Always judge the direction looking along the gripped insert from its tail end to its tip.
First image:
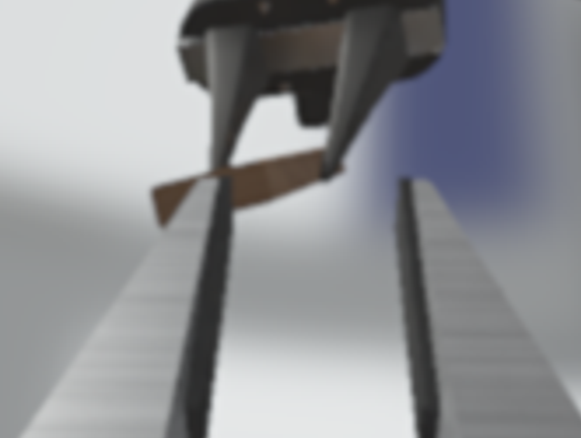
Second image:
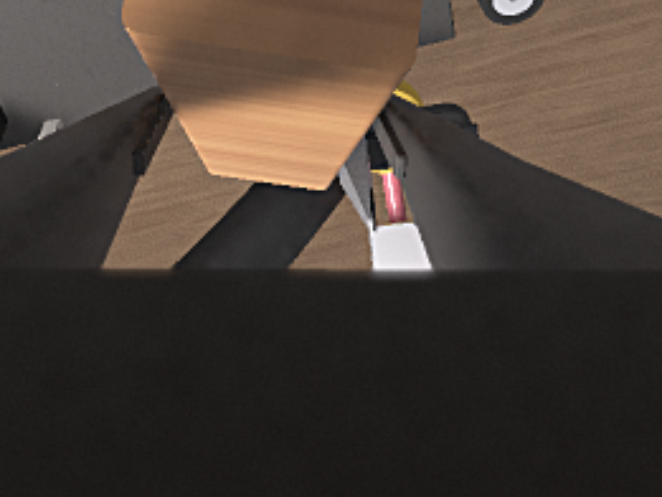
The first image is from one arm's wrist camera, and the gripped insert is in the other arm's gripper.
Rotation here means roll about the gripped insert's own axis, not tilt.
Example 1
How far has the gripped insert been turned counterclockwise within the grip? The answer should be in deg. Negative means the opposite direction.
-7.7

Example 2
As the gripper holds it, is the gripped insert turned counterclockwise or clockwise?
Clockwise
